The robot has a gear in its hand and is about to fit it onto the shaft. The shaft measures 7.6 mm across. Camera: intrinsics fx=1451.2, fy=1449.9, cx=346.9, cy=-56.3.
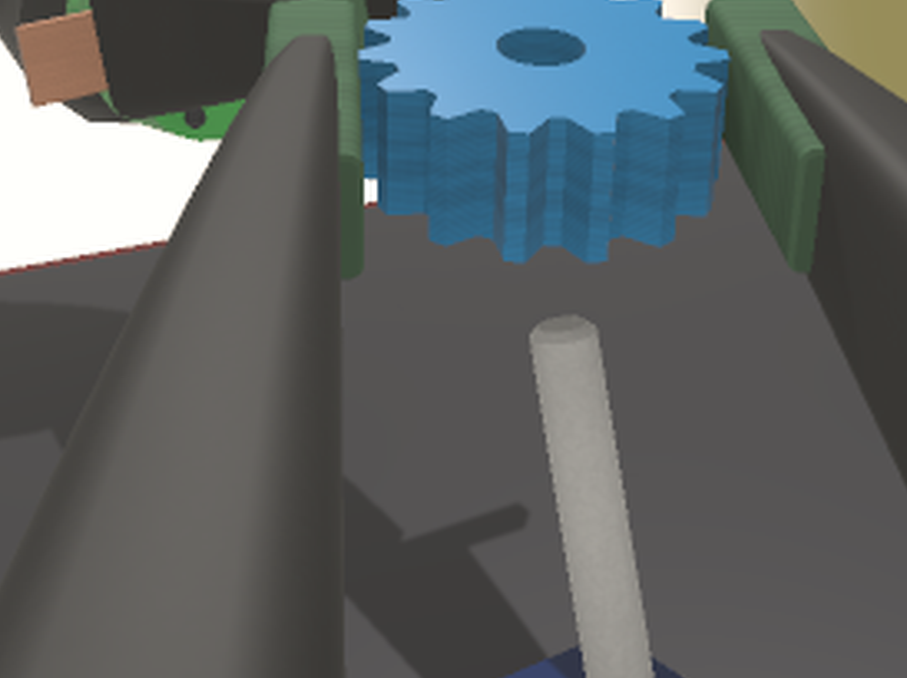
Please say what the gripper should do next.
Swing the gear's back end 10.3 degrees left and 18.7 degrees away from the camera, pivoting on its lower end. Move the gear 1.8 mm away from the camera. Then push it straight on.
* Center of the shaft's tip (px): (561, 324)
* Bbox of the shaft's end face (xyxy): [537, 316, 585, 332]
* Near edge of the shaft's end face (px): (562, 331)
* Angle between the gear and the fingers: 90.0 degrees
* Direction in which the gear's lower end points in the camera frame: [0.01, 0.93, 0.36]
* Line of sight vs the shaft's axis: 72.6 degrees
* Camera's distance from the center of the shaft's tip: 17.2 cm
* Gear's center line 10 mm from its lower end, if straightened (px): (521, 76)
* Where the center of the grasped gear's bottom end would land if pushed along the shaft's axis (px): (562, 328)
